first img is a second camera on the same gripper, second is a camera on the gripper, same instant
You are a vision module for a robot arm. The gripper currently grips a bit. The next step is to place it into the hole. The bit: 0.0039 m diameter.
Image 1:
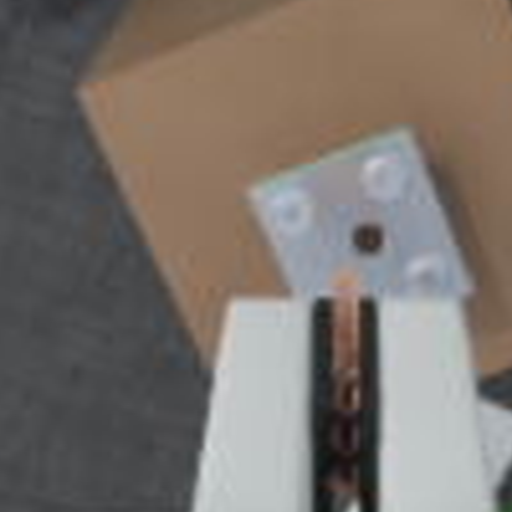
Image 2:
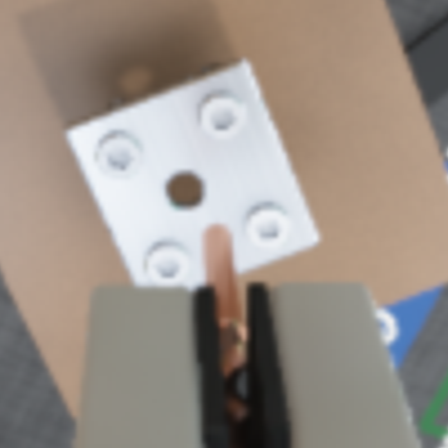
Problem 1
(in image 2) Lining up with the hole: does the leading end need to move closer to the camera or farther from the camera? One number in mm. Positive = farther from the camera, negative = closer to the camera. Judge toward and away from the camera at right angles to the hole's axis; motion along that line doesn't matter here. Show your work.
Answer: Image 2: leading end at (216, 236), hole at (184, 190)
Image 1: leading end at (344, 276), hole at (369, 241)
Let g be the gap along the axis, d the offset away from image 2's camera, and s the offset to the right in image 2
s ≈ 3.6 mm
In image 2 it looks 5.8 mm out along the axis: 0.36 g + 0.93 d - 0.02 s = 5.8
In image 1 it looks 4.8 mm out along the axis: 0.35 g - 0.94 d + 0.03 s = 4.8
Solving: g = 14.9 mm, d = 0.6 mm
Answer: -0.6
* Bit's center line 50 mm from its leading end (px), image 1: (344, 445)
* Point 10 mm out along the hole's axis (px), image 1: (370, 265)
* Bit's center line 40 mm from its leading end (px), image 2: (232, 397)
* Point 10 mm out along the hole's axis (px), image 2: (186, 219)
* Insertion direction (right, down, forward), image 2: [-0.01, -0.20, 0.98]
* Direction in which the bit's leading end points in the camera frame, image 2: [-0.01, -0.20, 0.98]
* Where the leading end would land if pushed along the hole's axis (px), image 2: (212, 192)
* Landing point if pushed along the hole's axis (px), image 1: (344, 239)
